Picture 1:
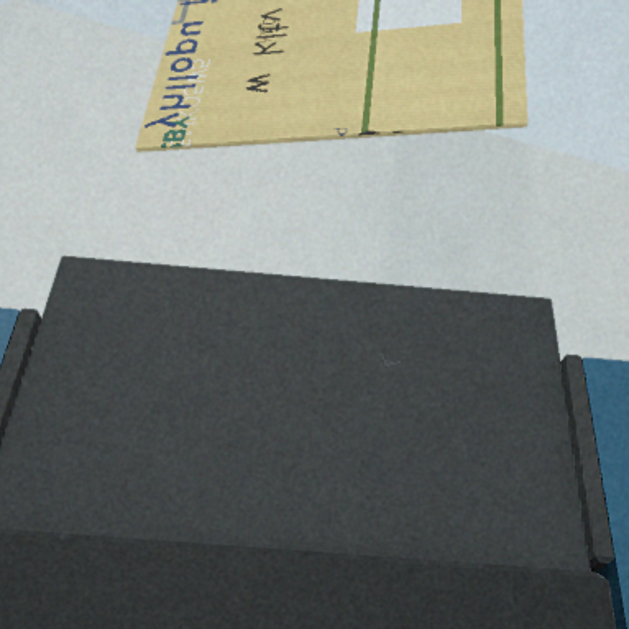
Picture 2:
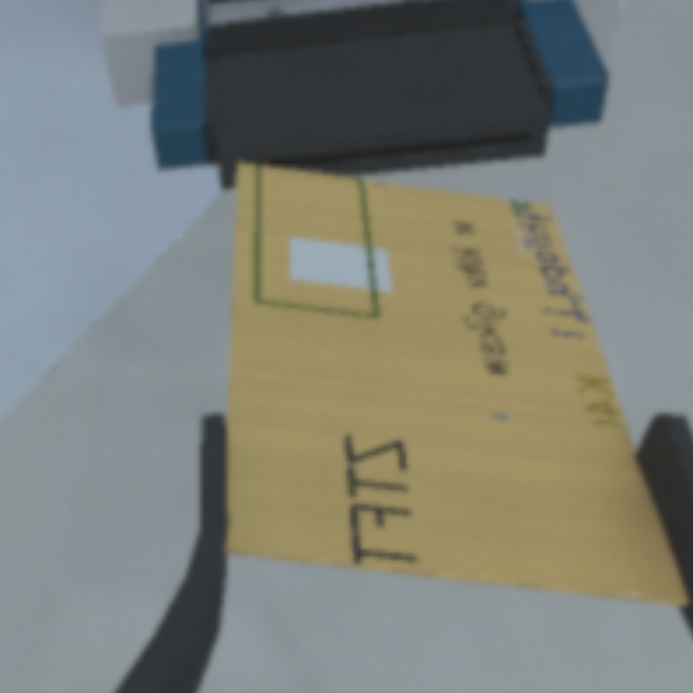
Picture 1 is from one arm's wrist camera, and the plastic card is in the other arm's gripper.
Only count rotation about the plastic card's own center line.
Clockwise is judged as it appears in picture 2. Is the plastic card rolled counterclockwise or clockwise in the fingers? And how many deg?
7° clockwise
